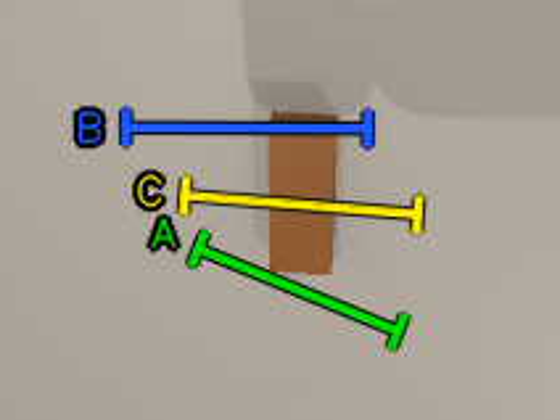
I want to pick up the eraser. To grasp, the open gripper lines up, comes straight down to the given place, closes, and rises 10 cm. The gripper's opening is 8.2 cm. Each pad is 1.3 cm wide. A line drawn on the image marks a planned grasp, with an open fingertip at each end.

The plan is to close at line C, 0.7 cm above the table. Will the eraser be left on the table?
No.
